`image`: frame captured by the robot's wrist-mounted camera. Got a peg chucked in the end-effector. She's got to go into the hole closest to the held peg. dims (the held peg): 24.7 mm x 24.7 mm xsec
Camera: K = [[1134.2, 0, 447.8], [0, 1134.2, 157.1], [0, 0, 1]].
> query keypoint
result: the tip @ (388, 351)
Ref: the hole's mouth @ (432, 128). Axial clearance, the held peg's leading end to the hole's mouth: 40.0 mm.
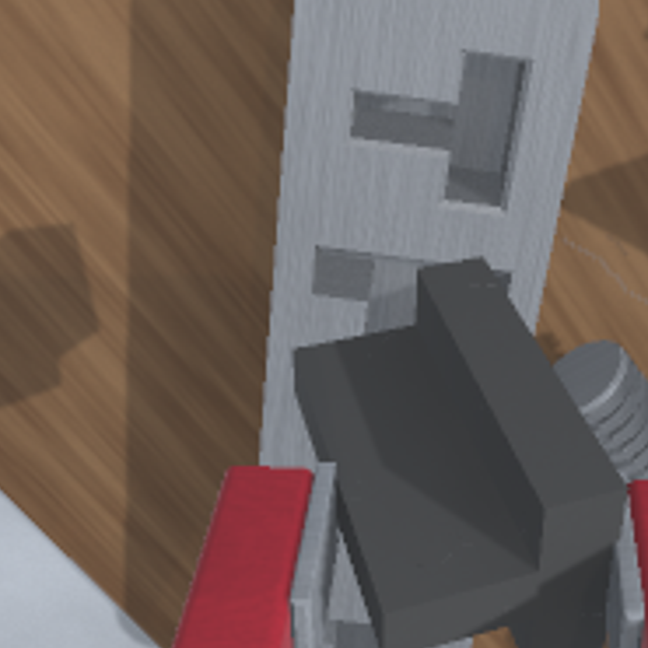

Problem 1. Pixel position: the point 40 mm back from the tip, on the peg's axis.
(503, 605)
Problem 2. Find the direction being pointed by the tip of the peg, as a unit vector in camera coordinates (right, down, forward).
[-0.33, -0.49, 0.81]
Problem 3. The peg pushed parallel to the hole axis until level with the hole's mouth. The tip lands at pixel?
(409, 203)
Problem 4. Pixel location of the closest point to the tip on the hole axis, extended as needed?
(416, 263)
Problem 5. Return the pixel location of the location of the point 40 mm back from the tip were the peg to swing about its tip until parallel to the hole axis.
(354, 597)
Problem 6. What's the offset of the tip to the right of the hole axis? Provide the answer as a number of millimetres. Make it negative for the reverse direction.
-2.1
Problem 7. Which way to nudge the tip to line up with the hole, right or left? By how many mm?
right, 2.1 mm
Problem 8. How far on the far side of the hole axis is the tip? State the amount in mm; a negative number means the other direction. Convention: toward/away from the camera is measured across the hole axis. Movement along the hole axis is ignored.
13.5
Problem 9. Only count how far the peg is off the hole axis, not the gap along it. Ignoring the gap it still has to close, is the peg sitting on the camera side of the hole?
No
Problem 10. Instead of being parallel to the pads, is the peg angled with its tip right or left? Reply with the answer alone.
left
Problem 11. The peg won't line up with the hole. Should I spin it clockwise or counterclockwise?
Spin it 7° clockwise.
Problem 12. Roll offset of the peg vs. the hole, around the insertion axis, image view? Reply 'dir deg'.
ccw 7
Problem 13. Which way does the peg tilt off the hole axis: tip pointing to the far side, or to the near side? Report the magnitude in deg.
near side, 3°
